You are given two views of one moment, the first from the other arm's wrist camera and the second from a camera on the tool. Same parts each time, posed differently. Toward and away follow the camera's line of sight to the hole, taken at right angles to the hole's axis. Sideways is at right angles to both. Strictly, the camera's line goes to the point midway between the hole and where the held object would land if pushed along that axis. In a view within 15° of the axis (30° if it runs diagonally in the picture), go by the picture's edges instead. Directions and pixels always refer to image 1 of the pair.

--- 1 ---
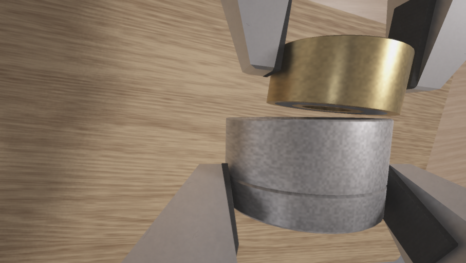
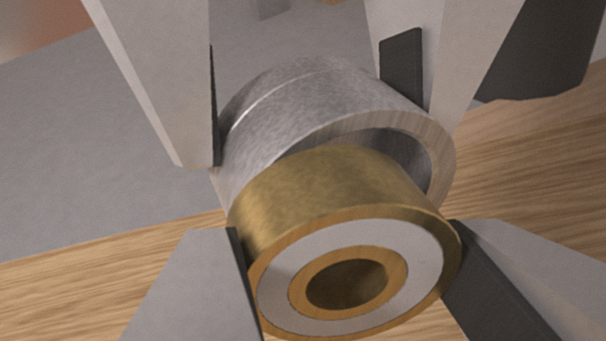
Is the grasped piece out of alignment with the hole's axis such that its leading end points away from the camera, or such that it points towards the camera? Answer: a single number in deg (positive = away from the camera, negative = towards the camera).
-3.1
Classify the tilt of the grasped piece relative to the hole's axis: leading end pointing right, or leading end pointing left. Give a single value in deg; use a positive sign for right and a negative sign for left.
-6.4
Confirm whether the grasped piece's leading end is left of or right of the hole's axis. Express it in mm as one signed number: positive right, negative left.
8

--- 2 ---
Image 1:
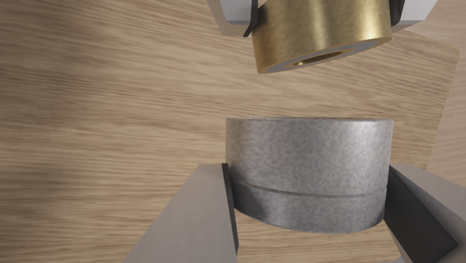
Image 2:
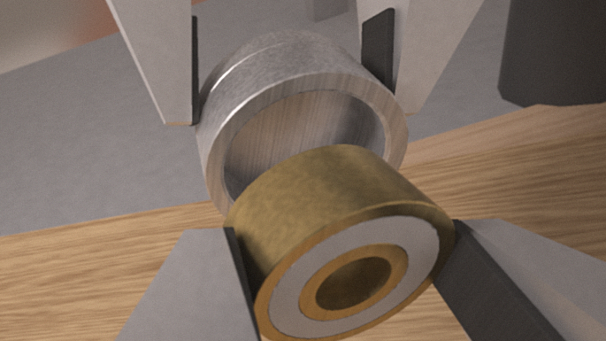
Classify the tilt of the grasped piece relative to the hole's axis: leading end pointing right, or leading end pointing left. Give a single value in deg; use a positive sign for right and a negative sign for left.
10.1
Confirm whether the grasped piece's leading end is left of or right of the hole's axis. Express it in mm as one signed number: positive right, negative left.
4

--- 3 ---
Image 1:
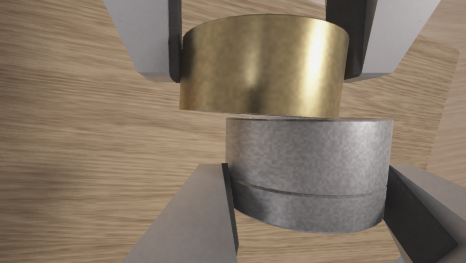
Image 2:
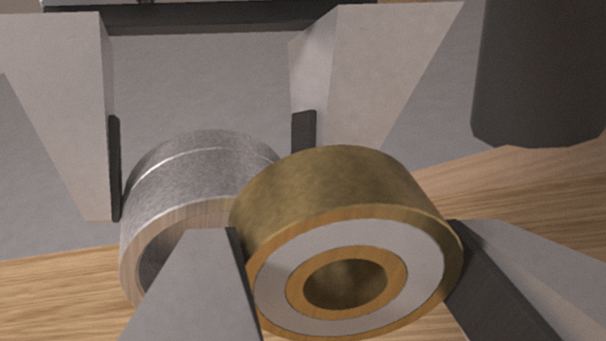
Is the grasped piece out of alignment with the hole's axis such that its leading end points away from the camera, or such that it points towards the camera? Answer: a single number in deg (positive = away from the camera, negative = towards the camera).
-1.2
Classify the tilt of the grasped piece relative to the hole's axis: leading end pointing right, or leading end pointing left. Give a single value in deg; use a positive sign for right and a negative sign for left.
-3.3
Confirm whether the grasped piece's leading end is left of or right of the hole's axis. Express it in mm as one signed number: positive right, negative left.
-14
